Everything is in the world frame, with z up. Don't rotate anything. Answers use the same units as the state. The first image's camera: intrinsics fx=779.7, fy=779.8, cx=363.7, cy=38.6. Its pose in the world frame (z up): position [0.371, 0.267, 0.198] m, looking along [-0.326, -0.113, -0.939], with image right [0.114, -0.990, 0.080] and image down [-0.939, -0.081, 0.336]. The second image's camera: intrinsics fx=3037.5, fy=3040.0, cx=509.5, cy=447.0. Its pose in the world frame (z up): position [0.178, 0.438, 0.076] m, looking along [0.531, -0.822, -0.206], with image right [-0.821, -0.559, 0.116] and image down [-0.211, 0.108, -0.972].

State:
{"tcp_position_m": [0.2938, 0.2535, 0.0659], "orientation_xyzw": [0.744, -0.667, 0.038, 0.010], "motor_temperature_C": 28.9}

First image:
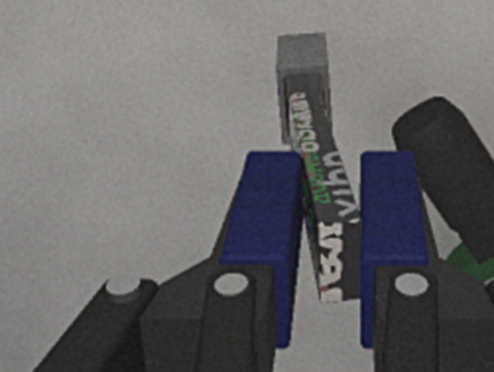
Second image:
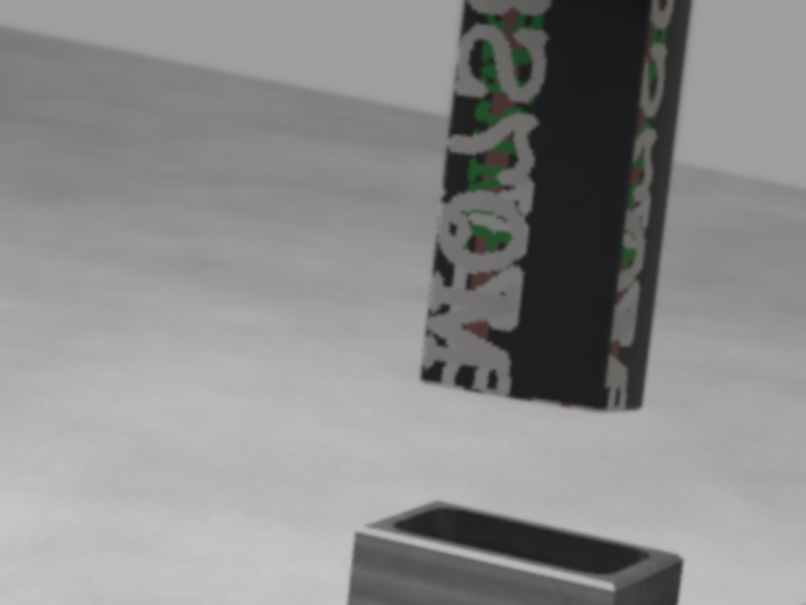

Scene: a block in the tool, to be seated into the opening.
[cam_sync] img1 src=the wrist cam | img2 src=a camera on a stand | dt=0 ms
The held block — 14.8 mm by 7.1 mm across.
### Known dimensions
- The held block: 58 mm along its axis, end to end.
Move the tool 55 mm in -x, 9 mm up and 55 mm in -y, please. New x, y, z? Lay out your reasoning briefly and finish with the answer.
Now at [0.2938, 0.2535, 0.0659]
Move by [-0.0550, -0.0550, 0.0090]
x: 0.2938 - 0.0550 = 0.2388
y: 0.2535 - 0.0550 = 0.1985
z: 0.0659 + 0.0090 = 0.0749
Answer: [0.2388, 0.1985, 0.0749]
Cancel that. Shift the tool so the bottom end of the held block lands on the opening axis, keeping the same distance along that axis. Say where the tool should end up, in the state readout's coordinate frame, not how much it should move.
[0.2932, 0.2533, 0.0659]
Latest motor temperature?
28.9 C
